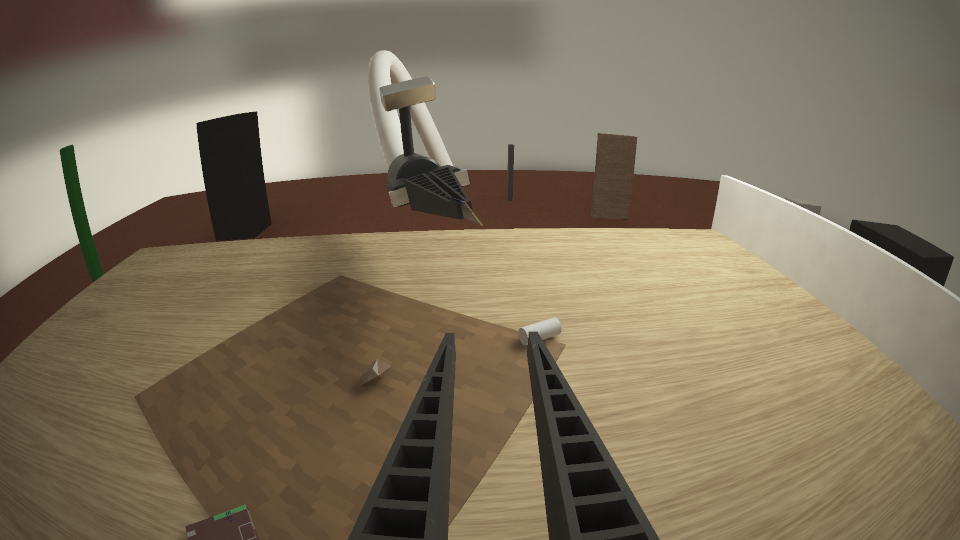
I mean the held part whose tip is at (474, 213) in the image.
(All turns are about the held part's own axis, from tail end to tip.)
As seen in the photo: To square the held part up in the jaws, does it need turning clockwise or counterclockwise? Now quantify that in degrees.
23.5° clockwise

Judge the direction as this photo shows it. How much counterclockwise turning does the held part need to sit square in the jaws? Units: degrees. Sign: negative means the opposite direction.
-23.5
